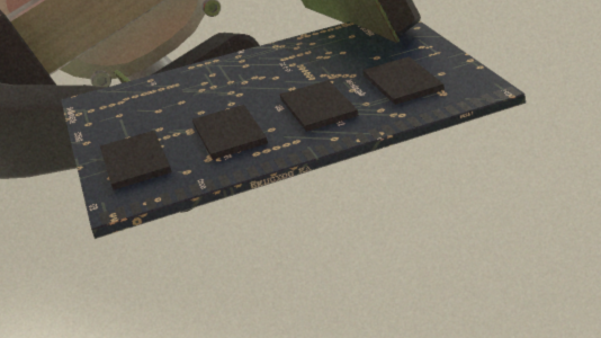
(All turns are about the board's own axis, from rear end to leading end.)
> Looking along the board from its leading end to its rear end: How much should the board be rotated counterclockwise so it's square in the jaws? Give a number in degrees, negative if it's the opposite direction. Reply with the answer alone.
17
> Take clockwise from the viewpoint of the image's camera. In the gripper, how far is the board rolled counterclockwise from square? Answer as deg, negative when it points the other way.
-17
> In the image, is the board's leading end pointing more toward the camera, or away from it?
toward
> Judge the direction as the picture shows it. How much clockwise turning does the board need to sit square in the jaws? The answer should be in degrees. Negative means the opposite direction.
-17
